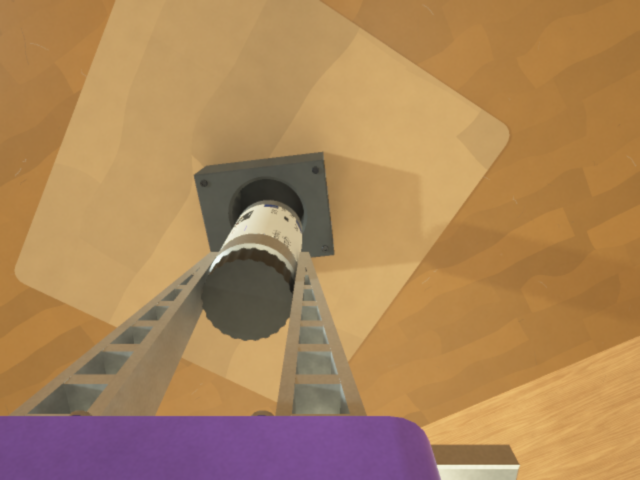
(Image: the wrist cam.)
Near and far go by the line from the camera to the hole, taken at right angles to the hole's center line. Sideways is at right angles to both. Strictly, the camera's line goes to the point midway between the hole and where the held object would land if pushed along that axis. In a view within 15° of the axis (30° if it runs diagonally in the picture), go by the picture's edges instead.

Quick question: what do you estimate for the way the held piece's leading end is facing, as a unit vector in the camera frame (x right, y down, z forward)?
[-0.01, -0.34, 0.94]

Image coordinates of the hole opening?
(267, 215)

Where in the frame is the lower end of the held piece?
(270, 231)

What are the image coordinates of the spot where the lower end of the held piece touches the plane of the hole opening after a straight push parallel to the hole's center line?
(274, 218)

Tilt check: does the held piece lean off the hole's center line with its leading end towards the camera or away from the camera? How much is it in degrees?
0 degrees

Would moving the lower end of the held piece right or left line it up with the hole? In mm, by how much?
Left, 4.4 mm

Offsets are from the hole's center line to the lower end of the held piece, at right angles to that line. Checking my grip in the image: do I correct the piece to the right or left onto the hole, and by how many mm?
Left, 4.4 mm

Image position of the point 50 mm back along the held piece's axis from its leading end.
(258, 266)

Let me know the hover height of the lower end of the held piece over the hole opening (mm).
23.7 mm

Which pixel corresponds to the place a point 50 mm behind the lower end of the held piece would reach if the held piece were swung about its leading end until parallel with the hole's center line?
(258, 266)

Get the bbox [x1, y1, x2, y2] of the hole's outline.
[231, 179, 304, 249]

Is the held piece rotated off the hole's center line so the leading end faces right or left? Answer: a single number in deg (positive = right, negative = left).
0

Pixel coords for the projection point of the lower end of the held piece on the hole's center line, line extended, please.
(263, 227)

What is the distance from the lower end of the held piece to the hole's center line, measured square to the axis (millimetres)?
4.4 mm
